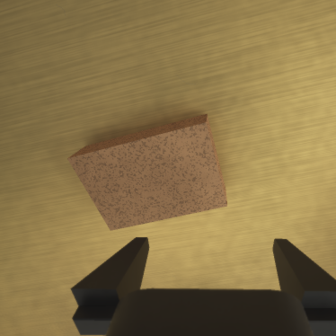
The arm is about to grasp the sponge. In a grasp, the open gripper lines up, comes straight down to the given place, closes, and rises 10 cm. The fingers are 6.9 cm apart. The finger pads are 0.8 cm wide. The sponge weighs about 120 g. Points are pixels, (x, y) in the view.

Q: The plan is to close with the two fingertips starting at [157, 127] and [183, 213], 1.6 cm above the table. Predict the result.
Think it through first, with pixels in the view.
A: Way in: clear.
The fingers overlap it by 1.1 cm from their tips.
Width at the pads: 6.1 cm
Once gripped, the pads press on it head-on.
Weight: about 120 g
Center of mass: [155, 175], 1.3 cm horizontally from the middle of where it's gripped
The pads can hold that.
Answer: It's held firmly, and lifts cleanly.
